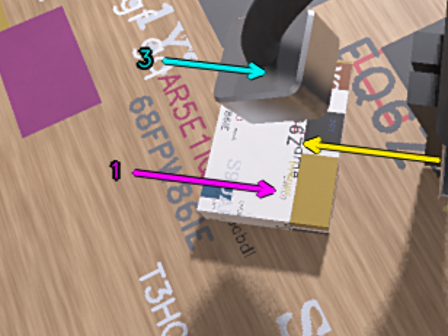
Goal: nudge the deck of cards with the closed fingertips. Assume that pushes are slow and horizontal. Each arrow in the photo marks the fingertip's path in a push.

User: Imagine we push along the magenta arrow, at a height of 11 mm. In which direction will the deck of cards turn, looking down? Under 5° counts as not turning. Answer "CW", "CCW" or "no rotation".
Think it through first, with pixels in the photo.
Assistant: The push goes from (135, 172) to (271, 190).
In the photo, it goes mostly right.
The center of mass is at (280, 138).
The push's line passes below the center of mass.
Pushing right, below the center of mass, turns it counterclockwise.
Answer: CCW
